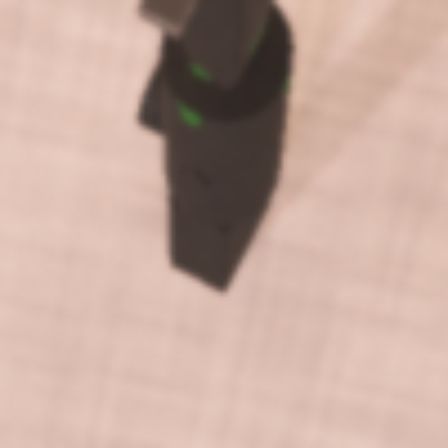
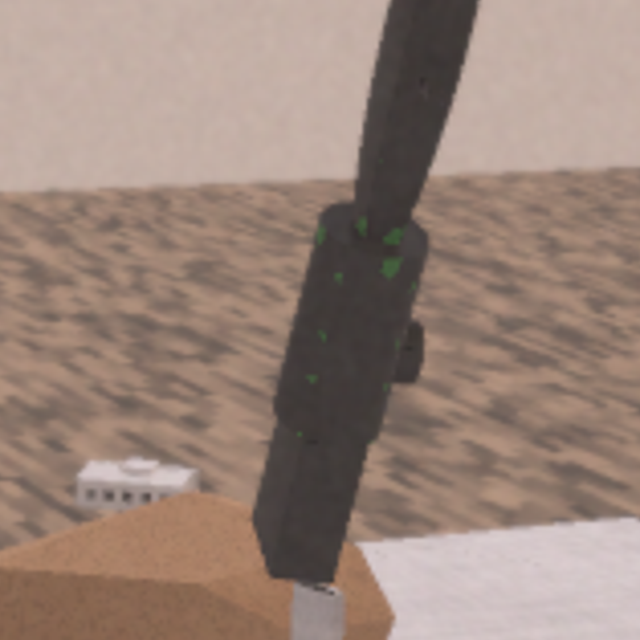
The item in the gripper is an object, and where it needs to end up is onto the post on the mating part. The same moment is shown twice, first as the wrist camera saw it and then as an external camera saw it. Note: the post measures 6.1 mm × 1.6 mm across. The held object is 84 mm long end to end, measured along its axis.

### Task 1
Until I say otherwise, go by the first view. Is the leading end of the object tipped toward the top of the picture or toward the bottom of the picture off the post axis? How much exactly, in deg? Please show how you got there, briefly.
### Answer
Leading end at (220, 234)
30 mm back along its center line: (225, 101)
If it were straight, that would be at (215, 218)
The difference has a component of 118.9 px toward the top of the picture
At about 11.91 px/mm, that's 118.9 / 11.91 = 10.0 mm
Its upper end leans asin(10.0 / 30) = 19° that way, so its leading end points toward the bottom of the picture
=> down, 19°
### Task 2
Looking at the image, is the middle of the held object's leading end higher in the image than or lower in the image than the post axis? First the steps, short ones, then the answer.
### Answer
Leading end at (220, 234), post at (215, 195)
Gap along the axis ≈ 2.6 mm
Pushed straight on, it lands at (220, 235)
Its miss has a component of 39.8 px toward the bottom of the picture
Scale that way ≈ 9.8 px/mm
Offset = 39.8 / 9.8 = 4.1 mm
=> lower
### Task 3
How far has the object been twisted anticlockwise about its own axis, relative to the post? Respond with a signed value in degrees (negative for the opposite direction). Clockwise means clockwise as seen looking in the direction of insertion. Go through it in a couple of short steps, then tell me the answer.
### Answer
Across its leading end, its midline runs from (191, 219) to (248, 249)
Matched to the post, that would run from (187, 236) to (252, 231)
So it's rolled about 32° clockwise
=> -32
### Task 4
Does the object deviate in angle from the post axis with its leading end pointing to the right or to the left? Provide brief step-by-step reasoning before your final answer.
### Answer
Leading end at (220, 234)
30 mm back along its center line: (225, 101)
If it were straight, that would be at (215, 218)
The difference has a component of 9.9 px to the right
At about 10.79 px/mm, that's 9.9 / 10.79 = 0.9 mm
Its upper end leans asin(0.9 / 30) = 2° that way, so its leading end points to the left
=> left
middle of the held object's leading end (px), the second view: (291, 552)
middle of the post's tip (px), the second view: (319, 584)
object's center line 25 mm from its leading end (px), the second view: (344, 346)
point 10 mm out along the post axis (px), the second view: (322, 490)
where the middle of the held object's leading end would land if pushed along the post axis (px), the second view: (290, 576)
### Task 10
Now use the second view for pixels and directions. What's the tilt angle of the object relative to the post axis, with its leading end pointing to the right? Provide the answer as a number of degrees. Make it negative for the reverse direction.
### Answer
-11
